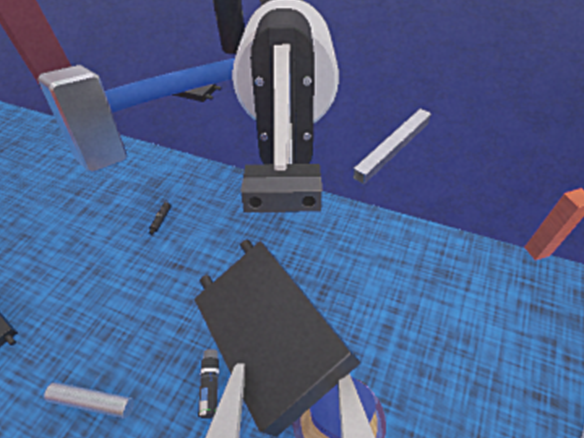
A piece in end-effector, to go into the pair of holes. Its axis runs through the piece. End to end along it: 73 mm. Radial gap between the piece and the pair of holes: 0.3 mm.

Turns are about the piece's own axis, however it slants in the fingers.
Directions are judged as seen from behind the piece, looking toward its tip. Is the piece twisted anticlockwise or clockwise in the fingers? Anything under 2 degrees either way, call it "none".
anticlockwise
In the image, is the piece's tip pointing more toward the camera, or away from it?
away
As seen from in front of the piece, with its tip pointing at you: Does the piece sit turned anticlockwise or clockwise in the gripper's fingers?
clockwise
